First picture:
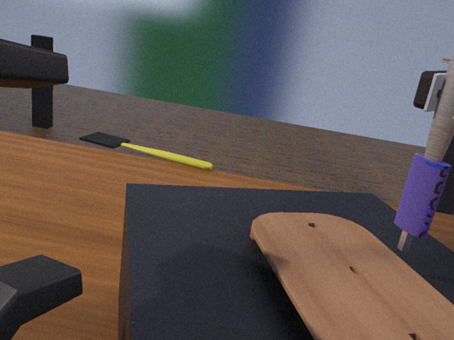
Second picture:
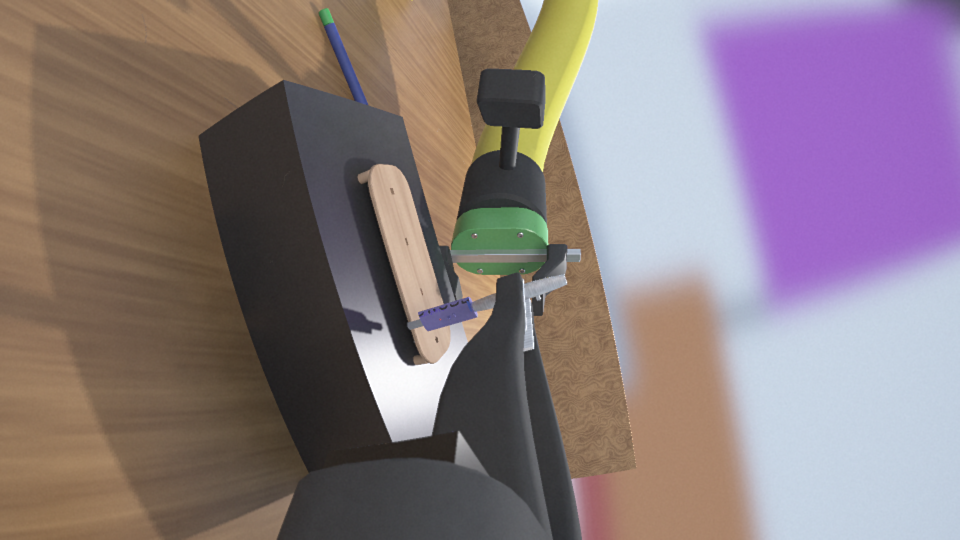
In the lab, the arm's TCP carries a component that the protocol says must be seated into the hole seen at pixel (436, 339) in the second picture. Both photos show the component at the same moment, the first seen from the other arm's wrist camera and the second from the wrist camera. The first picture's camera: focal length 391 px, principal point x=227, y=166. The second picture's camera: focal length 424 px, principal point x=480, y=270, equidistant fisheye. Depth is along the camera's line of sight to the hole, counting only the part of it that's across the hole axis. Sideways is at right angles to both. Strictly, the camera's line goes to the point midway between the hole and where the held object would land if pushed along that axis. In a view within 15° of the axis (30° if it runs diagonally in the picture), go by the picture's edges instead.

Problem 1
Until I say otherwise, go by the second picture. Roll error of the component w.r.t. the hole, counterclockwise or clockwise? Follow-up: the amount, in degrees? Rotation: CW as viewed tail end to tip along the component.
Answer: Hard to tell from this view: probably between 4° clockwise and 30° counterclockwise. A closer look or another angle would help.
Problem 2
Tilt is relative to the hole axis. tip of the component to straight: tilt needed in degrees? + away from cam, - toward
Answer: +3°
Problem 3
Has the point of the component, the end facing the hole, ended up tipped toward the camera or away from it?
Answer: Toward the camera
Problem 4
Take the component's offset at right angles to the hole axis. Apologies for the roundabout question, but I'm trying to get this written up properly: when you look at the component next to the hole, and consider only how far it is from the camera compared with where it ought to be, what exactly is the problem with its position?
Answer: It's too close to the camera
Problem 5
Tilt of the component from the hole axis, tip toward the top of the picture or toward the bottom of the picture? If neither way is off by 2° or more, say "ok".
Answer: Down
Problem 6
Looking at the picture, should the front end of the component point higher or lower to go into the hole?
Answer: higher
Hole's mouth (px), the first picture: x=313, y=225
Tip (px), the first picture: x=403, y=249
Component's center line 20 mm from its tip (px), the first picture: x=421, y=194
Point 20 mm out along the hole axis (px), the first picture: x=326, y=171
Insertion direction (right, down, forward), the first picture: [-0.15, 0.93, 0.32]
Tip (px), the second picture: x=409, y=325
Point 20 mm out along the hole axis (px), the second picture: x=472, y=332
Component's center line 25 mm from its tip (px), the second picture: x=459, y=311
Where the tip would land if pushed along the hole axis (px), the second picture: x=408, y=326
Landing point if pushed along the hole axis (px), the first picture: x=402, y=249
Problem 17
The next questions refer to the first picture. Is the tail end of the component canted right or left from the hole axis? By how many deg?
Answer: 1° left
